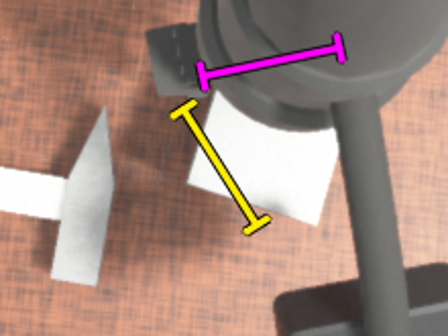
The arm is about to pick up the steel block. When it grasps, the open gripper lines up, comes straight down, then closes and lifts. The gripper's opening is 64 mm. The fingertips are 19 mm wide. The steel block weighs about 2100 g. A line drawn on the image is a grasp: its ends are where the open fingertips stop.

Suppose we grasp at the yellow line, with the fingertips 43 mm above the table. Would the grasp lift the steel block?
No.
